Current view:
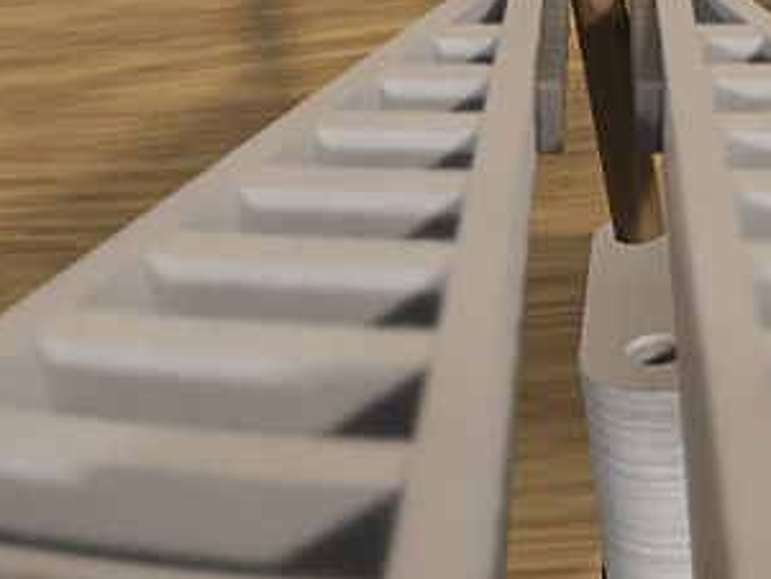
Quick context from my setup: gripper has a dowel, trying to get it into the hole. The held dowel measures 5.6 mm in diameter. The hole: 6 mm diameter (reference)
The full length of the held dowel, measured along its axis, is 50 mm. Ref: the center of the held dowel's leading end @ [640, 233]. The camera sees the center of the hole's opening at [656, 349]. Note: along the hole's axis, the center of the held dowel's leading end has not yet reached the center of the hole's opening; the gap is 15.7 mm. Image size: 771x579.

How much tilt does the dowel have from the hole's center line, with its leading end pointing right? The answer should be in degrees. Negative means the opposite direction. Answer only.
4

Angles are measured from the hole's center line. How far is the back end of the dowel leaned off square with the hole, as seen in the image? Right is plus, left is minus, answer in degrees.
-4°

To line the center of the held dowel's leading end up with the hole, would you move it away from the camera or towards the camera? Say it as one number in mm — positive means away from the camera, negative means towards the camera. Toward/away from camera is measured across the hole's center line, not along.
1.3
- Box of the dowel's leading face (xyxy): [615, 222, 665, 244]
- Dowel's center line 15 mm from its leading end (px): [617, 106]
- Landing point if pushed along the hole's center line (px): [652, 355]
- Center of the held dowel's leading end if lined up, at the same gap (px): [645, 228]
